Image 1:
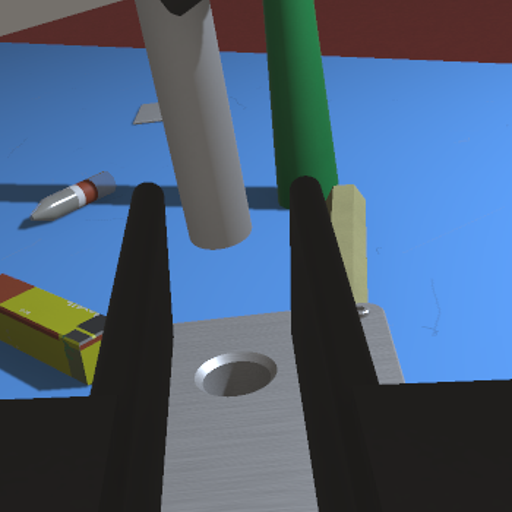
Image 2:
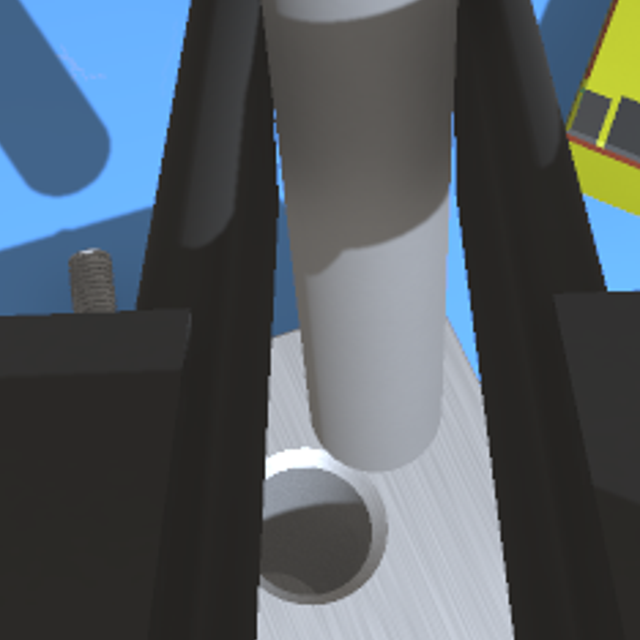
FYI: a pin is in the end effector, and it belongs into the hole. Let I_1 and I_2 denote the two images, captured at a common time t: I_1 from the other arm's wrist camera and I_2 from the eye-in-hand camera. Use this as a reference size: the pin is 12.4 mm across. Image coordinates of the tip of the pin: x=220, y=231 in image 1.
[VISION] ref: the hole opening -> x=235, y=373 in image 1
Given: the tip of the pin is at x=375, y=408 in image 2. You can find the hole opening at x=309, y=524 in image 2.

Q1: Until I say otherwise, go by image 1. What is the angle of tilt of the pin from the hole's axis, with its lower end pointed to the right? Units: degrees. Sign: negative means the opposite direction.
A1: 3
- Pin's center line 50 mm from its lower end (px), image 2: x=365, y=135
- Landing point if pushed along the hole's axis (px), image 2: x=332, y=525
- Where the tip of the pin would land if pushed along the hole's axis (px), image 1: x=240, y=366
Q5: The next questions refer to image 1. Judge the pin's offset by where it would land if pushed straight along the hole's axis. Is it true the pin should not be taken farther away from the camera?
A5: Yes
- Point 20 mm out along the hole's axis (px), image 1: x=222, y=286
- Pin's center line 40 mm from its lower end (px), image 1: x=180, y=40
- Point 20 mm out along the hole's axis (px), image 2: x=334, y=451
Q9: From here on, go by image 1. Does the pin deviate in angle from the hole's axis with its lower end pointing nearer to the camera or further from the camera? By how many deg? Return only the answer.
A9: Further, 9°
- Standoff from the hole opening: 30.7 mm
